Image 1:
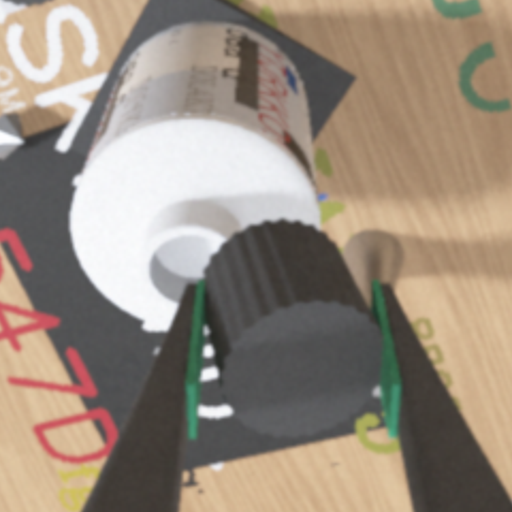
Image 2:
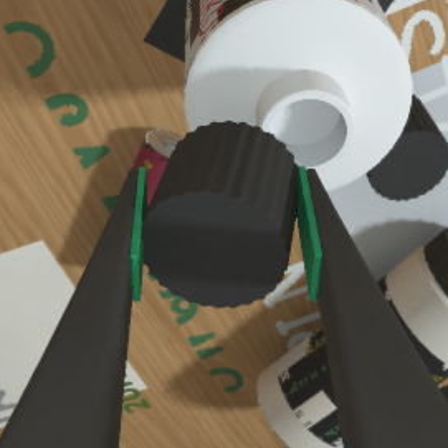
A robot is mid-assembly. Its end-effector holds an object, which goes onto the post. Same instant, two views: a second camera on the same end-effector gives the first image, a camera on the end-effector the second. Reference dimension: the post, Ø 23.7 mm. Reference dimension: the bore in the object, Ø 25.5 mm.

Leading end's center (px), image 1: (273, 282)
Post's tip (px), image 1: (191, 271)
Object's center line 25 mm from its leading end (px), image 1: (301, 362)
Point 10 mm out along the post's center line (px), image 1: (188, 299)
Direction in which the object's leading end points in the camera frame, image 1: [-0.20, -0.40, 0.90]
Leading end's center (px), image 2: (233, 178)
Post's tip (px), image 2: (307, 134)
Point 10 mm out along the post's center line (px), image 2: (312, 156)
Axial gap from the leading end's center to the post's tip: 11 mm
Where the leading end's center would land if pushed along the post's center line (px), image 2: (232, 153)
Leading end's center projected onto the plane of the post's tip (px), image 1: (272, 251)
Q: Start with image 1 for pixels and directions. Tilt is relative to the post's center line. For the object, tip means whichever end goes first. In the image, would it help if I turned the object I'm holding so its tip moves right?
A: Yes
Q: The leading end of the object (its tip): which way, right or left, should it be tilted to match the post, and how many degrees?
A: Right, 11.3°
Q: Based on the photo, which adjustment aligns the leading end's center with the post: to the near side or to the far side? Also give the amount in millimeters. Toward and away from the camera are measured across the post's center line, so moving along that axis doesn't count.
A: Far side, 6 mm
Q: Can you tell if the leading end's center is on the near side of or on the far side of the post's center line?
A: Near side
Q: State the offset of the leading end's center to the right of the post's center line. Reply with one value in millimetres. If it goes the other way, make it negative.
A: 18
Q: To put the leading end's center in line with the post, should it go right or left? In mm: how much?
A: Left, 18 mm
